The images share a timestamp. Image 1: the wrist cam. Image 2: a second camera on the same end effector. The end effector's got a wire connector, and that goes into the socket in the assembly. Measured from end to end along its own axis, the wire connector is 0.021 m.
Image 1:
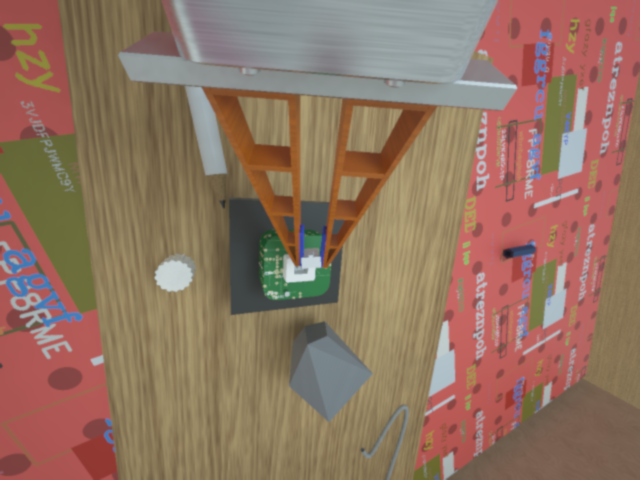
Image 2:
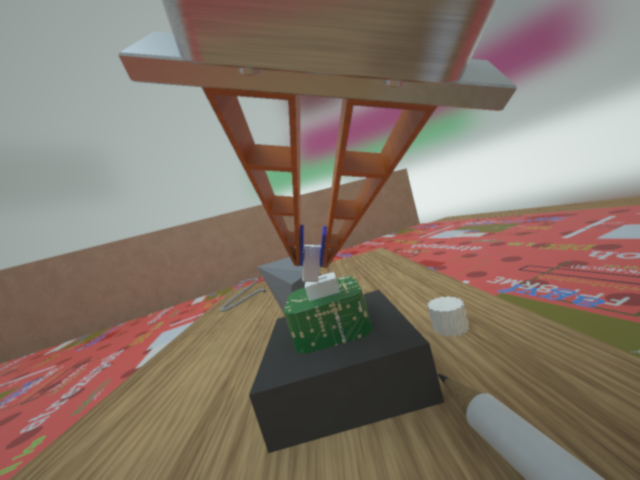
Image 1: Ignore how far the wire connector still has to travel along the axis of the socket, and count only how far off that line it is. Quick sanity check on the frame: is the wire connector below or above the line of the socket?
Above

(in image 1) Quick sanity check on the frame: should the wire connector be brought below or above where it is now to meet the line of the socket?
Below

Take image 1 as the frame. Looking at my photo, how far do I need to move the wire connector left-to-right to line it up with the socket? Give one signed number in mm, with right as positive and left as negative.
-6.2 mm

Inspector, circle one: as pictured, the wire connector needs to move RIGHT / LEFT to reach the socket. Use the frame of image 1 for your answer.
Left

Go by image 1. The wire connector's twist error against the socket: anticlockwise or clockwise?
The twist error is anticlockwise.

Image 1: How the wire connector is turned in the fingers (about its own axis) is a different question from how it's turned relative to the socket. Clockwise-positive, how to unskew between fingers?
+7.8°

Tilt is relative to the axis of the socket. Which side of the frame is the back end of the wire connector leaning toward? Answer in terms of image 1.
Left

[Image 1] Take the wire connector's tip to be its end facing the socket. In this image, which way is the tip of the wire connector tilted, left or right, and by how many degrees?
Right, 19.5 degrees
